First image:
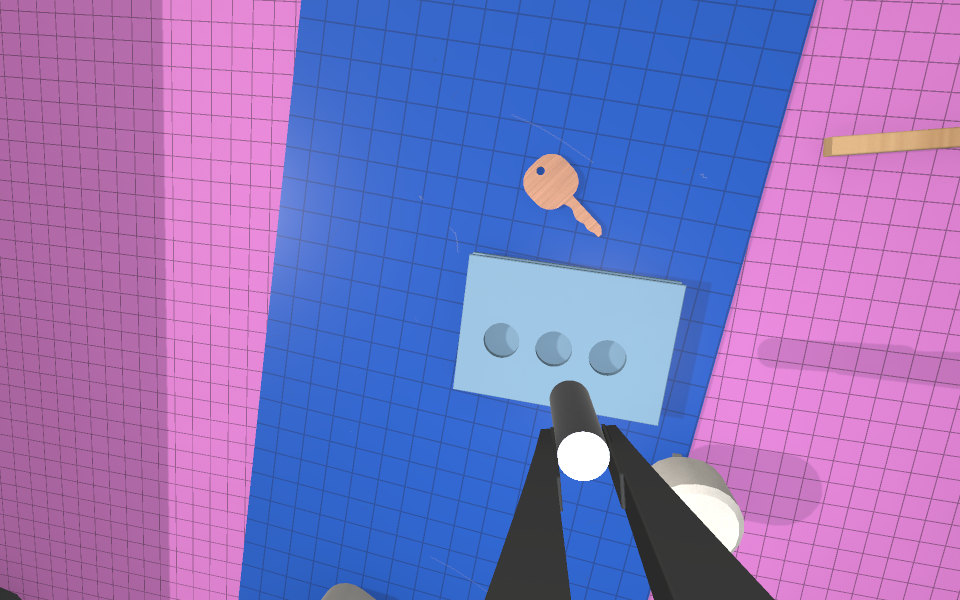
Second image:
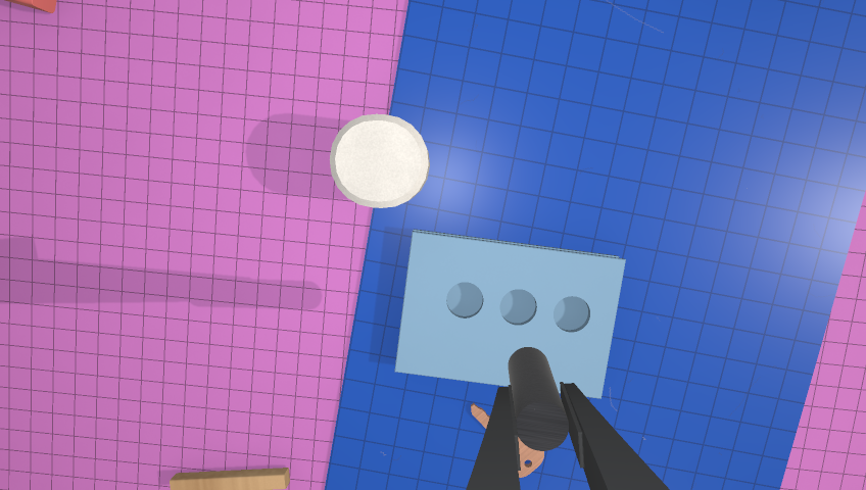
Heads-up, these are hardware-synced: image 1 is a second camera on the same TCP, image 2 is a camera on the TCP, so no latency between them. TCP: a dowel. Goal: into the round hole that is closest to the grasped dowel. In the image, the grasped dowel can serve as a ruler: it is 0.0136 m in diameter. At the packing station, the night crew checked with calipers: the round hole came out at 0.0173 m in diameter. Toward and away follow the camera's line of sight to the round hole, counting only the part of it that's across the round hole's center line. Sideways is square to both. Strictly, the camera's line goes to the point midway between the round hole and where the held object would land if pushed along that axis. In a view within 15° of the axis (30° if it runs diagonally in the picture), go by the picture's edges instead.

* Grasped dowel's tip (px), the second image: (528, 366)
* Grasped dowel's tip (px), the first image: (569, 399)
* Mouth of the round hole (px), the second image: (518, 307)
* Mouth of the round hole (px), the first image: (553, 349)
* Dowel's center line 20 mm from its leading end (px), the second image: (533, 390)
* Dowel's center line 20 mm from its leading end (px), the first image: (575, 422)
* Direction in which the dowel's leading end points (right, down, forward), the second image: [0.09, -0.14, 0.99]
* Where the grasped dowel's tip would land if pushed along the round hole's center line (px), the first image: (568, 343)
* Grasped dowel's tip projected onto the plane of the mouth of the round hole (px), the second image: (503, 313)
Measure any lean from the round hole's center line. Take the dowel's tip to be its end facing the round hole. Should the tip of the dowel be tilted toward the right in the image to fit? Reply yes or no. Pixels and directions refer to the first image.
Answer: yes
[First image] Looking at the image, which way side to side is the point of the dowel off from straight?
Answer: Left
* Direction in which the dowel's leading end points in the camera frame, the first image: [0.09, -0.14, 0.99]
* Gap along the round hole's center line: 72.2 mm
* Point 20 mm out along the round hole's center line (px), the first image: (552, 361)
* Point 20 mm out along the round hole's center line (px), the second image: (524, 318)
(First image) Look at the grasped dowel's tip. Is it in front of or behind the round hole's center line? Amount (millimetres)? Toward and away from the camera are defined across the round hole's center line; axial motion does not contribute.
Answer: 3.0 mm in front
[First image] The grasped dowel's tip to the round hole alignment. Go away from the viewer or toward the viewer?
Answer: Away
